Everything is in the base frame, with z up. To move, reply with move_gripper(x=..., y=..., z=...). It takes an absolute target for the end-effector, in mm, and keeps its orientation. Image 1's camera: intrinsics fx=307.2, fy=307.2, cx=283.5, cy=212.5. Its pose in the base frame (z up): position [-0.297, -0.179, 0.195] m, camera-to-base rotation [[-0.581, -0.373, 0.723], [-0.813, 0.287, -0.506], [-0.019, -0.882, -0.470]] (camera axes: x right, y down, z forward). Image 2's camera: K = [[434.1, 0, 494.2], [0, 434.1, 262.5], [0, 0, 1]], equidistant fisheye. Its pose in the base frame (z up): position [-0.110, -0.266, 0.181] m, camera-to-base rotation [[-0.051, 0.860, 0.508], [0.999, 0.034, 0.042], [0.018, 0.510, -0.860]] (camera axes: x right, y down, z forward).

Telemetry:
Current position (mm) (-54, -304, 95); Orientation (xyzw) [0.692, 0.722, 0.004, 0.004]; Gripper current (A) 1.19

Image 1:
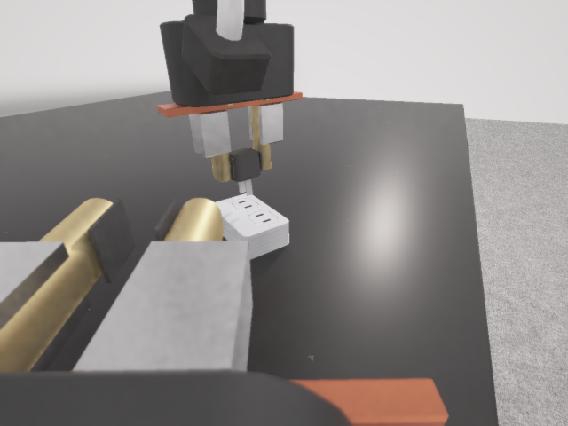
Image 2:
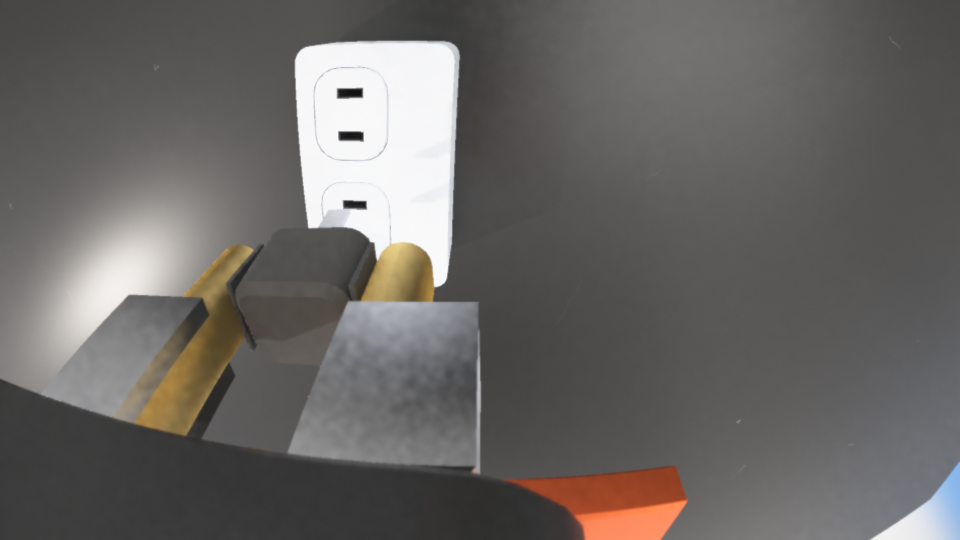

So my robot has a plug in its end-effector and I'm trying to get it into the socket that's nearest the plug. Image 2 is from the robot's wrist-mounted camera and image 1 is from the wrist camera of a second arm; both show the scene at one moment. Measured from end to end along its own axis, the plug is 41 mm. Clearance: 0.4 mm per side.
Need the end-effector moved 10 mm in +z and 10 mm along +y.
move_gripper(x=-54, y=-294, z=105)
